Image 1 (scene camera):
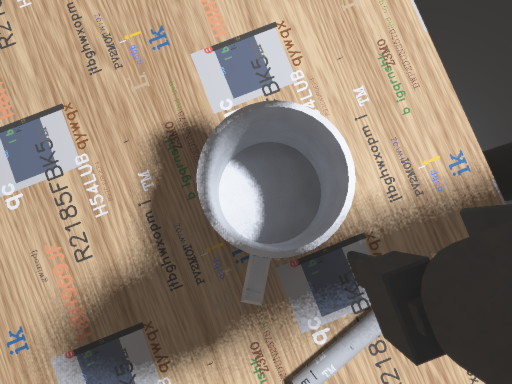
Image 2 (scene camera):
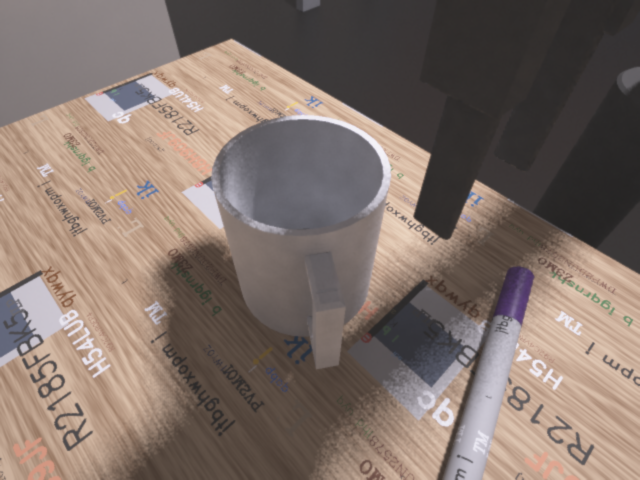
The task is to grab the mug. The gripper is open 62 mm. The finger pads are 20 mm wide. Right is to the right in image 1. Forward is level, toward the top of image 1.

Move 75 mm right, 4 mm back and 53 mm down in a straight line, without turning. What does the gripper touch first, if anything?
Nothing
